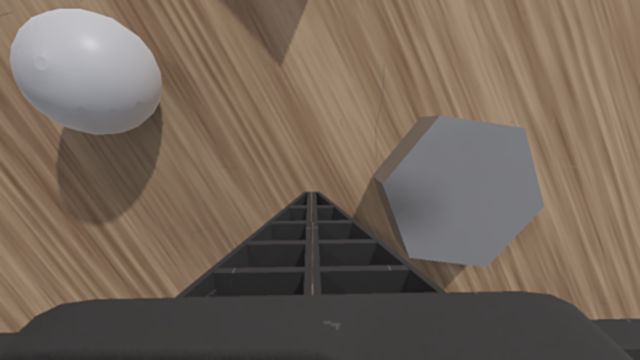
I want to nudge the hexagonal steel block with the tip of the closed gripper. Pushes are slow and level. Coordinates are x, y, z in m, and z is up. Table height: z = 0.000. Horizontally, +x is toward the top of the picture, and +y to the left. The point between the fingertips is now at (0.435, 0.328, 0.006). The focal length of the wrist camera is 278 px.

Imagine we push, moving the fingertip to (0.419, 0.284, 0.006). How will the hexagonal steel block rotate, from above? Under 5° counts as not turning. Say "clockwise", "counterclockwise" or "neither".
counterclockwise

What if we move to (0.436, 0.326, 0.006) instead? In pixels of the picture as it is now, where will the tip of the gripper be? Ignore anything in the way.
(318, 204)

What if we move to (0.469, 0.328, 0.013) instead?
(311, 119)
